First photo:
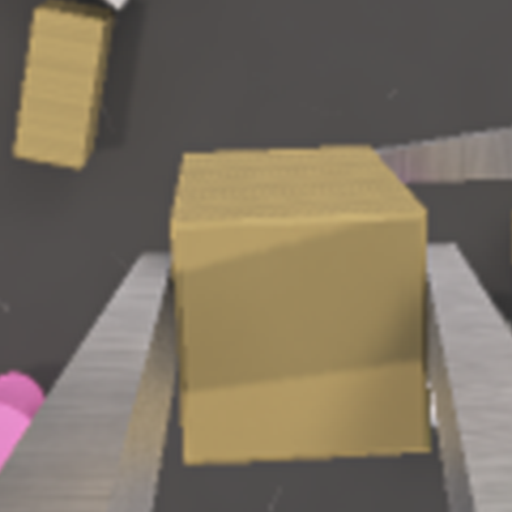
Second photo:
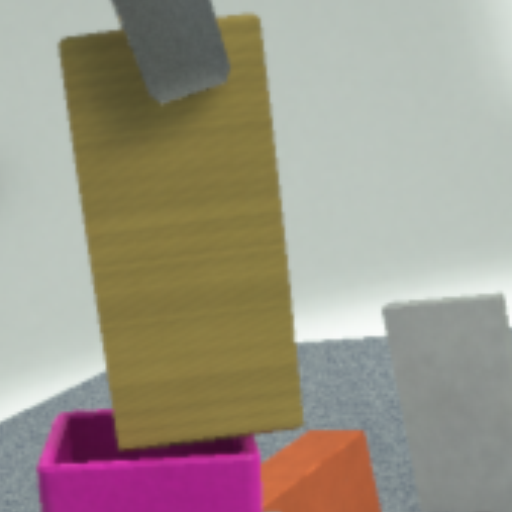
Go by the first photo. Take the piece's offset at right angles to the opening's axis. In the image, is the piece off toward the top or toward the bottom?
Top
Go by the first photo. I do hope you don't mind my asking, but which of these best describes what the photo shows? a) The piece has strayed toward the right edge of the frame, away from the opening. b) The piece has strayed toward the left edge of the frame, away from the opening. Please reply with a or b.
b
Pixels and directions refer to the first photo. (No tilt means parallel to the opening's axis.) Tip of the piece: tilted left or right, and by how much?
Left by 4.4°
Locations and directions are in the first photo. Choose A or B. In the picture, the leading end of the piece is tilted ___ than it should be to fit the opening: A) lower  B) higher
B
